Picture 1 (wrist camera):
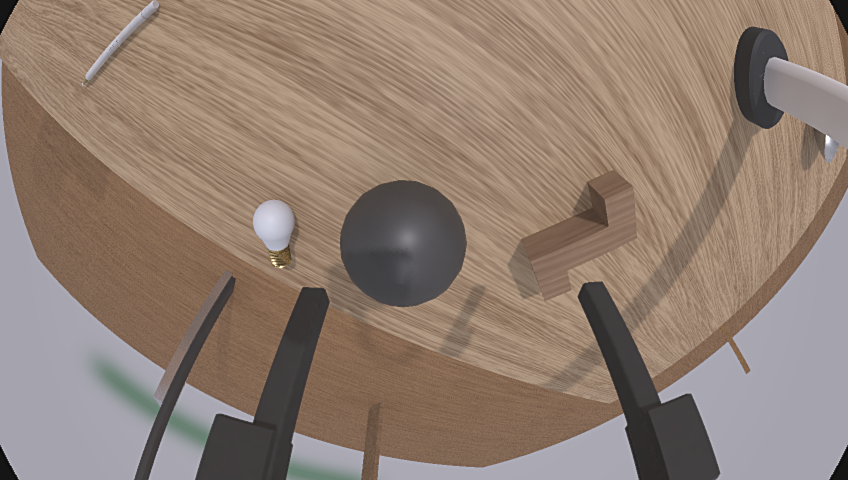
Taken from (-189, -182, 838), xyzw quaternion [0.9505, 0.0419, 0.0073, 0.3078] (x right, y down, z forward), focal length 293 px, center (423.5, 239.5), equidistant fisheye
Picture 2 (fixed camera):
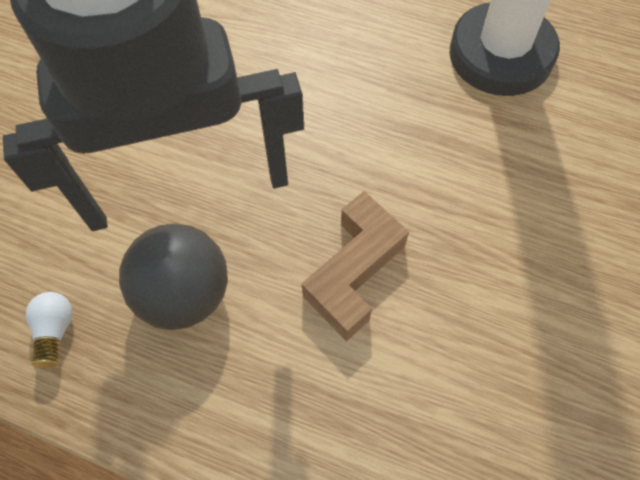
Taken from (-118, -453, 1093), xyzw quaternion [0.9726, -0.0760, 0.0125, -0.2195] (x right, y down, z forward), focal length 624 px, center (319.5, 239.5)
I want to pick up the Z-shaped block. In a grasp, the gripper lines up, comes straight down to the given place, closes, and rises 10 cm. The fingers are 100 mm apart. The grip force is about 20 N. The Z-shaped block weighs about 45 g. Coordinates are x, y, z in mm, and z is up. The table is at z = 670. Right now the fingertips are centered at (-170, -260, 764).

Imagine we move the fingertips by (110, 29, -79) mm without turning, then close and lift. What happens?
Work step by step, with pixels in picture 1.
Open fingertips: (552, 173) and (667, 183)
Their height above the table: 15 mm
Way in: clear.
The fingers overlap it by 11 mm from their tips.
They meet a corner or a slope.
That's too steep for friction to hold.
Answer: It slips out as the fingers close.

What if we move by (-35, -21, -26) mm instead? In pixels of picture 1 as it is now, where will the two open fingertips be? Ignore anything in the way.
(283, 278) and (479, 279)

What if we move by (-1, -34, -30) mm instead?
(347, 298) and (532, 296)
